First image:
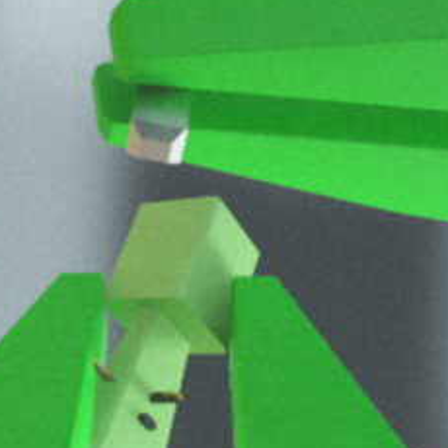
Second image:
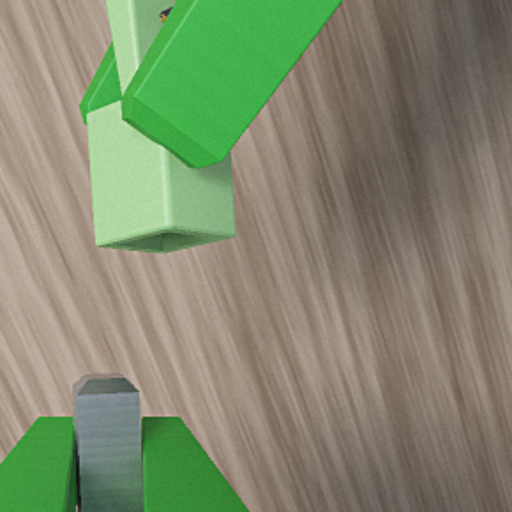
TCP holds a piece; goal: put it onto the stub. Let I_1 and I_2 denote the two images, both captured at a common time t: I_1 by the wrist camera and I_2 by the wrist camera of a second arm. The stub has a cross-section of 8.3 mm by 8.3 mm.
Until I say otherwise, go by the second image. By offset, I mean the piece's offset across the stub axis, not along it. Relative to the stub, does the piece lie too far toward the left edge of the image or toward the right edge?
It lies too far toward the right edge.

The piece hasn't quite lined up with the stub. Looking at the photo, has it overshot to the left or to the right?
It has overshot to the right.

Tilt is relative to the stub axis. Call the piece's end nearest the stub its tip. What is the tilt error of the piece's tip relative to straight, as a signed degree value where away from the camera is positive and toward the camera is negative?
-11.0°

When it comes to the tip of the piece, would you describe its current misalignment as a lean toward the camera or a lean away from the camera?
Toward

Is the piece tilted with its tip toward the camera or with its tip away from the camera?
It's tilted 11.0° with its tip toward the camera.

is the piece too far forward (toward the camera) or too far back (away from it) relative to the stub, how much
too far forward, 6.5 mm

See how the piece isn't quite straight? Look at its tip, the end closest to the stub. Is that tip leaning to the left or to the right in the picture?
Right

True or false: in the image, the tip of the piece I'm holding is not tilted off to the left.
True
